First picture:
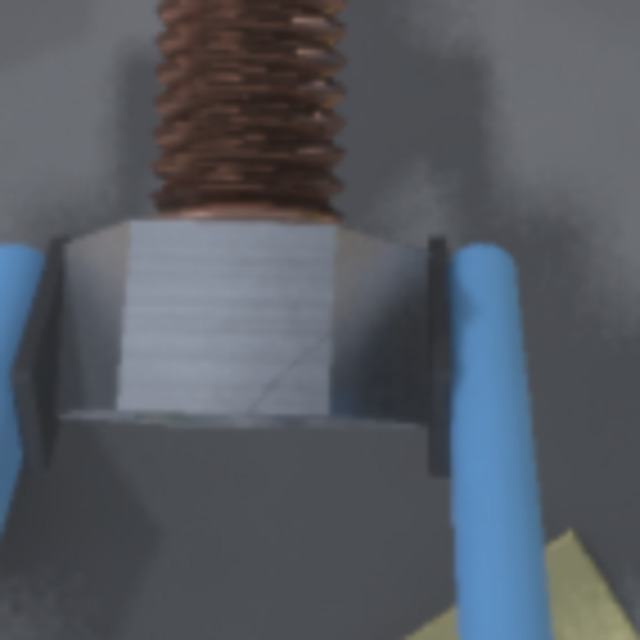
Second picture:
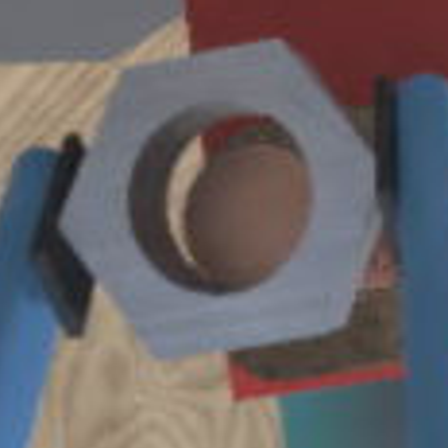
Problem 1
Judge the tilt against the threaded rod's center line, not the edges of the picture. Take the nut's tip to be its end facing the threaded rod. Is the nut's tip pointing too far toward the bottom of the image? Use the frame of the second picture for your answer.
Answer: No
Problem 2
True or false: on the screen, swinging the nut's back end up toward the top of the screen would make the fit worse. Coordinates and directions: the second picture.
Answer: False
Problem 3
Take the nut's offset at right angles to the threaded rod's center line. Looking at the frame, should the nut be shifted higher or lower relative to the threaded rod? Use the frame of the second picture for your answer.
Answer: Lower
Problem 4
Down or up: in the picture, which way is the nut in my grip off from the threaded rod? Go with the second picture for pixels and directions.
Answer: up
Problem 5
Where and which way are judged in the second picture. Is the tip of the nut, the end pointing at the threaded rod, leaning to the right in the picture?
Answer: No
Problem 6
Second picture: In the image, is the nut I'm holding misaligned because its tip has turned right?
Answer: No
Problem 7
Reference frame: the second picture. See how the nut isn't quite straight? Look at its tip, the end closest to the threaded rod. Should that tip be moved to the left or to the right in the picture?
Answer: Right
